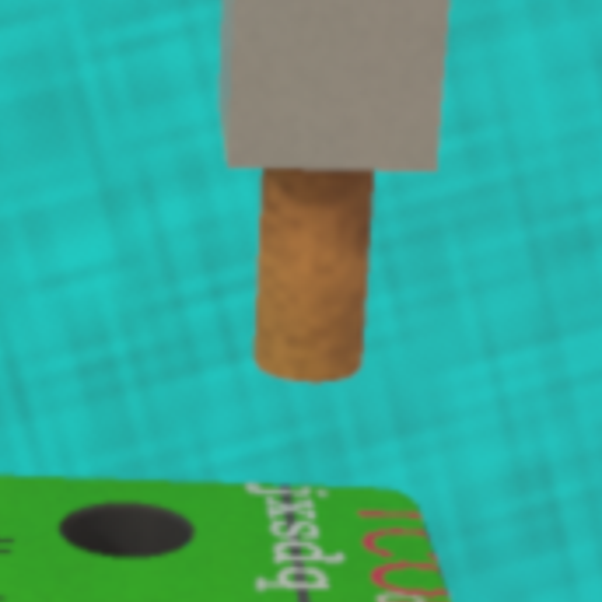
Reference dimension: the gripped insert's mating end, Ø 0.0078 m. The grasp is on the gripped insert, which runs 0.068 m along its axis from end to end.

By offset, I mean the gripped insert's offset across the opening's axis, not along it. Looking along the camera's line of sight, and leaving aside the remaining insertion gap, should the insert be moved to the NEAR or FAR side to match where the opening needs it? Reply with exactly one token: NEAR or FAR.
NEAR
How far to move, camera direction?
6.6 mm toward the camera.
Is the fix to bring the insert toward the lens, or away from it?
Toward the lens, 6.6 mm.
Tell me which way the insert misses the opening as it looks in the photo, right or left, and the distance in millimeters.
Right, 12.3 millimeters
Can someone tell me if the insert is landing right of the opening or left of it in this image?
It's landing right of it.
